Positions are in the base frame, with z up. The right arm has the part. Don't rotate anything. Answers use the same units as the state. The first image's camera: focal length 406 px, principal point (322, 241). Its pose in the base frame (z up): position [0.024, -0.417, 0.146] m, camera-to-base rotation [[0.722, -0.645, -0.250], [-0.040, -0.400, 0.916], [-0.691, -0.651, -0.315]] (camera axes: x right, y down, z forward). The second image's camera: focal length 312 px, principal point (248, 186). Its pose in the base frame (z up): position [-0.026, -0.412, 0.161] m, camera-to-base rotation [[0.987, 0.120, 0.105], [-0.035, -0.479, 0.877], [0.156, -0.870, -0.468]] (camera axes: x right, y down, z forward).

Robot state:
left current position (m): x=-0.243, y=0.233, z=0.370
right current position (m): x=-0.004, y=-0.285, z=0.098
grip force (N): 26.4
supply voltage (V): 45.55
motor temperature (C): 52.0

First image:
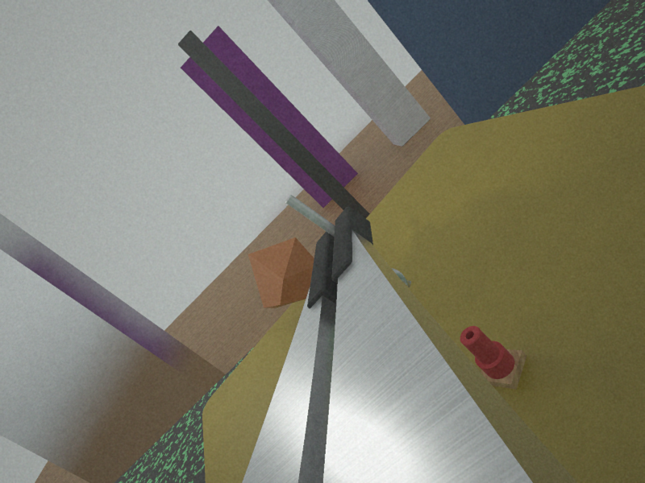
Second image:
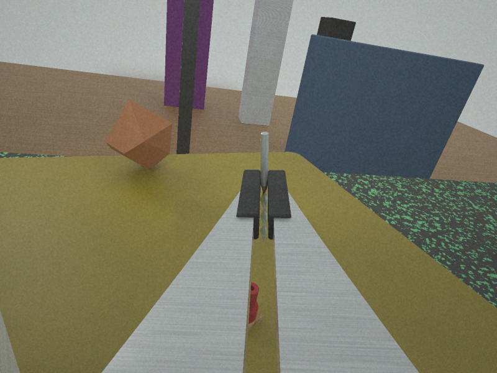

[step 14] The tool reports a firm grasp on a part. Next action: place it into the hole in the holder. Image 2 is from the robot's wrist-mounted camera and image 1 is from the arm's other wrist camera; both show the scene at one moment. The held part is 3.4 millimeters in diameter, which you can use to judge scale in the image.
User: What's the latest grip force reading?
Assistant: 26.4 N
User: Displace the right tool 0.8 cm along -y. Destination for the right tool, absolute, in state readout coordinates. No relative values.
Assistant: x=-0.004, y=-0.293, z=0.098
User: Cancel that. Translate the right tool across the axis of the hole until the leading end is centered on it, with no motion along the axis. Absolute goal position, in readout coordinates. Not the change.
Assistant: x=-0.003, y=-0.277, z=0.098
